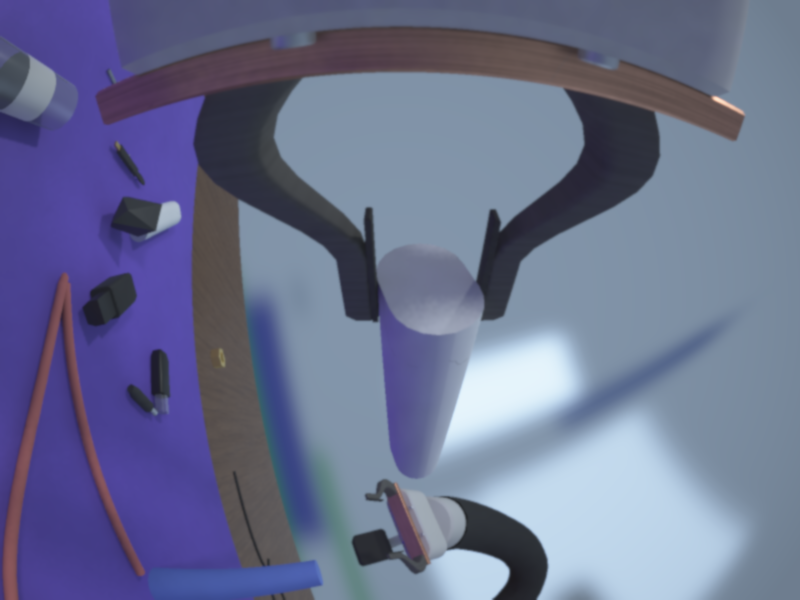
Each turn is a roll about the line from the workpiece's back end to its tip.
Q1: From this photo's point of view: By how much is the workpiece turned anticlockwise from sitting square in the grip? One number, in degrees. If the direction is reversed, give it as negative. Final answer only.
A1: 18
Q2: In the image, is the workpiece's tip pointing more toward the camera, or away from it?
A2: away
